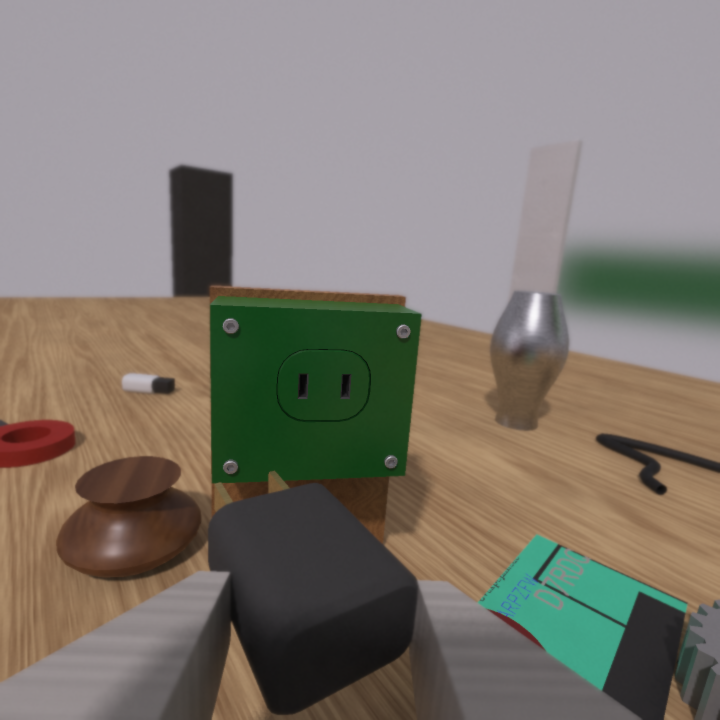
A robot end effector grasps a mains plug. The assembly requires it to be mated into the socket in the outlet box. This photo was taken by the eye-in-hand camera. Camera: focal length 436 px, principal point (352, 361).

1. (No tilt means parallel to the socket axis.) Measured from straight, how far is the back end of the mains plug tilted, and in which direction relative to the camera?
4°, away from the camera
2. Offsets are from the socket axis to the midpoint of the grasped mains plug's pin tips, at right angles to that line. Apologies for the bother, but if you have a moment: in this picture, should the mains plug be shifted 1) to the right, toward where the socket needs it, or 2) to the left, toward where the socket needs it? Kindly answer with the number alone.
1
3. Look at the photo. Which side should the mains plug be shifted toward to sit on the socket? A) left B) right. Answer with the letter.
B
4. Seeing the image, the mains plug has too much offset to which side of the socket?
The left
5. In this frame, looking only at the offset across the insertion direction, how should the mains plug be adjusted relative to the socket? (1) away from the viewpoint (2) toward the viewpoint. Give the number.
2
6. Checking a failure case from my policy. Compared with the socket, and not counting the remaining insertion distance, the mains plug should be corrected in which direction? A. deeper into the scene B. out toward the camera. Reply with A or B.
B
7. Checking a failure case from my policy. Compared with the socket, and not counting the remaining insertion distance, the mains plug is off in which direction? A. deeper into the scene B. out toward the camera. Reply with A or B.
A
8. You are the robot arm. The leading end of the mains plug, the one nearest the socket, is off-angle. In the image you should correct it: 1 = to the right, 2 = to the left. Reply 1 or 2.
1
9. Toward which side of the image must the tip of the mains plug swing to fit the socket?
Right
